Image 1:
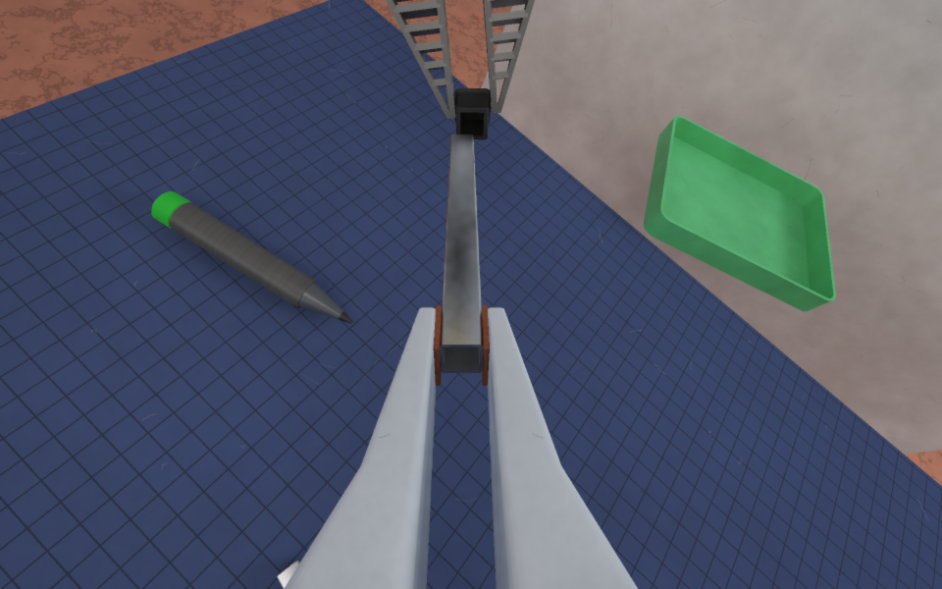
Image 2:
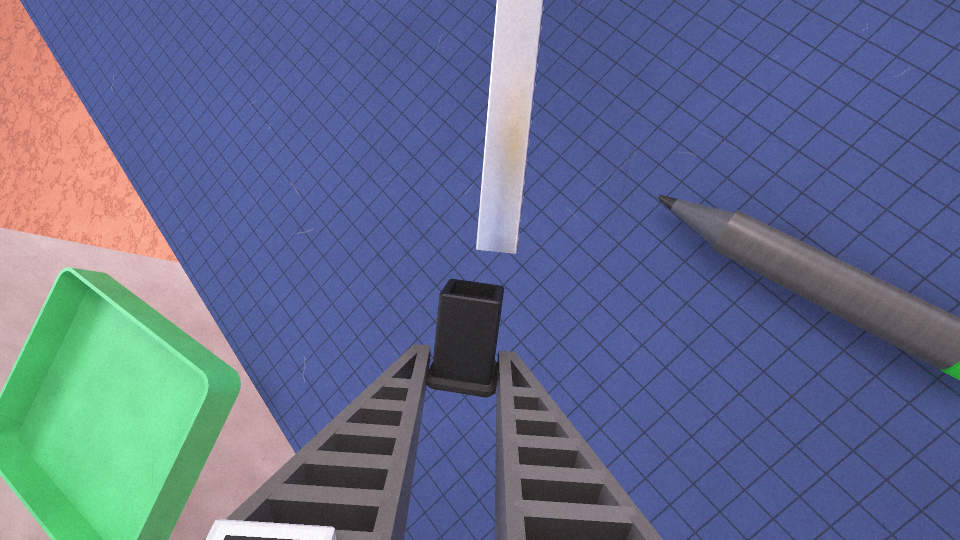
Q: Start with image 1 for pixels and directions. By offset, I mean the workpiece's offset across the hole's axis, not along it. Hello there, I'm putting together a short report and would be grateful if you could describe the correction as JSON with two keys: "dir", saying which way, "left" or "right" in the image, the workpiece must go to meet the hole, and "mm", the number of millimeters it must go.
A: {"dir": "right", "mm": 4}
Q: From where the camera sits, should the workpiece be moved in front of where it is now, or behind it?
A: in front
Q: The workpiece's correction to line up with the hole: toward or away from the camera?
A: Toward
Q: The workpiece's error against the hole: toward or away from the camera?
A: Away
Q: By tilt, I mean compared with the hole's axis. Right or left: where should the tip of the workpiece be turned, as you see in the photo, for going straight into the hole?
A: right
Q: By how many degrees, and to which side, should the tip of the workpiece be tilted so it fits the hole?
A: 2° to the right
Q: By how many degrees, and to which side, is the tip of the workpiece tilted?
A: 2° to the left
